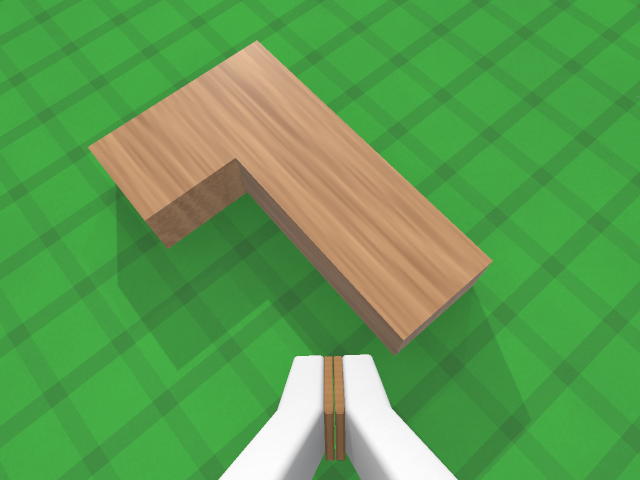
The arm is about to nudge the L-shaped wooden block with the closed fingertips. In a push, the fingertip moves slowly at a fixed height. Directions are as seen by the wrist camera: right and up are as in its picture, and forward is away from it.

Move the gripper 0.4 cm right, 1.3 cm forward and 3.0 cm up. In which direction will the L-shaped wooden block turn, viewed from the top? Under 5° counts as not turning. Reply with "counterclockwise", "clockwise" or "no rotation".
counterclockwise
